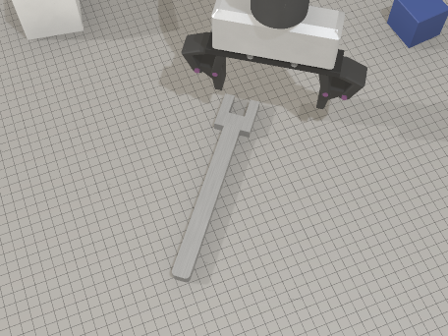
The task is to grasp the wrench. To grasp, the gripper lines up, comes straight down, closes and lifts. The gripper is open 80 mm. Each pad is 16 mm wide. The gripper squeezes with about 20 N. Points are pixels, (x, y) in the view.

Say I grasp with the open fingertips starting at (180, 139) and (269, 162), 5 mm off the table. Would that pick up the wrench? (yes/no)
yes
